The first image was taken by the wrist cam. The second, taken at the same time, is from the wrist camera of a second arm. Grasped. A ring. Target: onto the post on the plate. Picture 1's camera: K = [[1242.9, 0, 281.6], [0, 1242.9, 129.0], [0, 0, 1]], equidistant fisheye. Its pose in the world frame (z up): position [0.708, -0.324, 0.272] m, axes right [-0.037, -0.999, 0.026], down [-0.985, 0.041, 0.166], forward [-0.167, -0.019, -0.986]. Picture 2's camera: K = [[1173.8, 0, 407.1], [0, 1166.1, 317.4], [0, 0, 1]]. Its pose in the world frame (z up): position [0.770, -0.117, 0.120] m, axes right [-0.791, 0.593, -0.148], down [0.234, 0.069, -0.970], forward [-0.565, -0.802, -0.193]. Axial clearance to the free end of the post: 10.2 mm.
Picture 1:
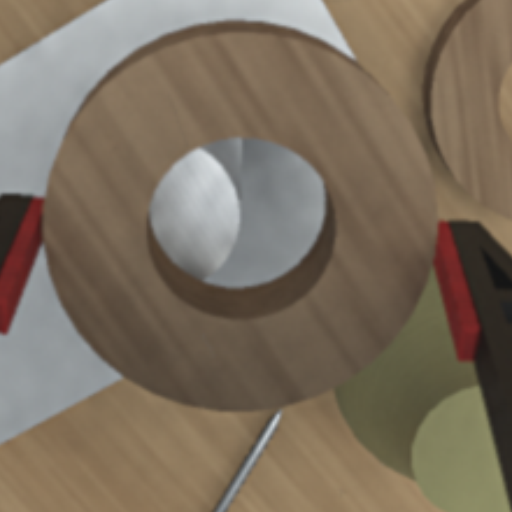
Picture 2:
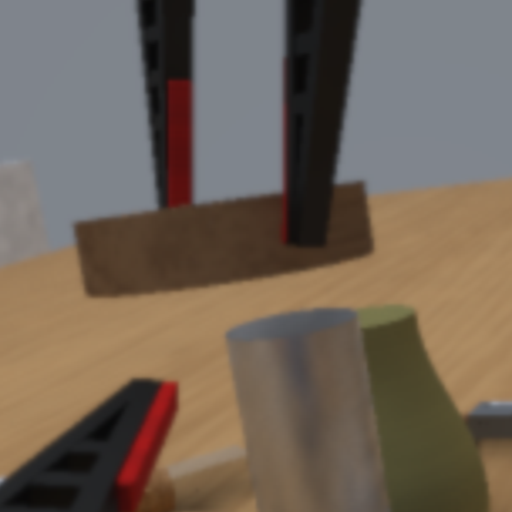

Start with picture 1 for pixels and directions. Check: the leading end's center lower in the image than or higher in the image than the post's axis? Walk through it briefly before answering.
Leading end at (237, 203), post at (160, 215)
Gap along the axis ≈ 10.2 mm
Pushed straight on, it lands at (237, 189)
Its miss has a component of 26.1 px up in the image
Scale that way ≈ 6.12 px/mm
Offset = 26.1 / 6.12 = 4.3 mm
Final answer: Higher

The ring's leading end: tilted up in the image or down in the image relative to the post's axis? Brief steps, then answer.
Leading end at (237, 203)
10 mm back along its center line: (240, 222)
If it were straight, that would be at (236, 219)
The difference has a component of 3.0 px down in the image
At about 6.79 px/mm, that's 3.0 / 6.79 = 0.4 mm
Its rear end leans asin(0.4 / 10) = 2° that way, so its leading end points up in the image
Final answer: Up

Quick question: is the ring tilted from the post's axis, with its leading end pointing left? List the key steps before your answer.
Leading end at (237, 203)
10 mm back along its center line: (240, 222)
If it were straight, that would be at (236, 219)
The difference has a component of 3.7 px right
At about 6.99 px/mm, that's 3.7 / 6.99 = 0.5 mm
Its rear end leans asin(0.5 / 10) = 3° that way, so its leading end points left
Final answer: Yes

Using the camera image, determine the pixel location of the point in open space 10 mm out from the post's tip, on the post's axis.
(155, 231)

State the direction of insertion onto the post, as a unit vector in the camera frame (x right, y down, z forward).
[-0.03, -0.17, 0.99]

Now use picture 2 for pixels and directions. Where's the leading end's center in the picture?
(232, 272)

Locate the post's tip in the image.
(291, 323)

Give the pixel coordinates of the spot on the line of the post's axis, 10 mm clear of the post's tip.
(282, 271)

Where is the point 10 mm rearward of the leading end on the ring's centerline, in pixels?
(224, 221)

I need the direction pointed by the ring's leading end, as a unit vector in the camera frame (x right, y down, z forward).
[0.14, 0.98, 0.13]

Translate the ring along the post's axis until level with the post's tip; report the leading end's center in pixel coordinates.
(242, 323)

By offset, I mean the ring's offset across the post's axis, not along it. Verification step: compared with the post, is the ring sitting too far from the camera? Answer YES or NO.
YES

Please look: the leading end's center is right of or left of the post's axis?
Left
